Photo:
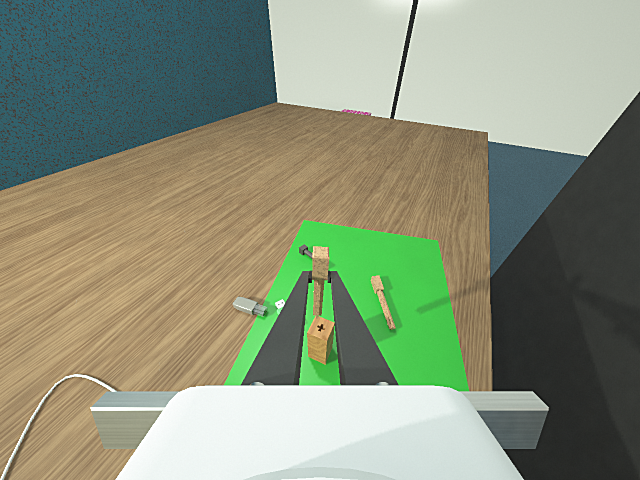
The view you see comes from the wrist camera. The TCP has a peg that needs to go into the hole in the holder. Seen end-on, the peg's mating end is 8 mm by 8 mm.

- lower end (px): (317, 314)
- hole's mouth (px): (321, 327)
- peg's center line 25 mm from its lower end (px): (318, 299)
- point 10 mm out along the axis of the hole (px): (321, 322)
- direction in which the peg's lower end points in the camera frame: [-0.04, 0.73, 0.69]
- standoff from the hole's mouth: 27.4 mm
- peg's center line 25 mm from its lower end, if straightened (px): (317, 298)
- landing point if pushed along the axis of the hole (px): (317, 329)
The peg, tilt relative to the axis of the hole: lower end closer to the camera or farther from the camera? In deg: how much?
1° farther
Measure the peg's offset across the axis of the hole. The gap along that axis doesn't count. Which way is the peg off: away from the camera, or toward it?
toward
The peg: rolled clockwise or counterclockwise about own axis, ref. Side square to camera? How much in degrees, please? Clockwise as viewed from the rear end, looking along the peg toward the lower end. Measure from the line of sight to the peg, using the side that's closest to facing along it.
Hard to tell from this view: probably between 4° clockwise and 28° counterclockwise. A closer look or another angle would help.
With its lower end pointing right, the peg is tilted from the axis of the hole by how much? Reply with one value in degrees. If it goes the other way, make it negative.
-1
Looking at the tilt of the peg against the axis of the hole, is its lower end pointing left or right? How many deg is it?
1° left
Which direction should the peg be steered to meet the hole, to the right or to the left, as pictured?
It should be steered to the right.
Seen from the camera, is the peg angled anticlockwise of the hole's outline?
Yes
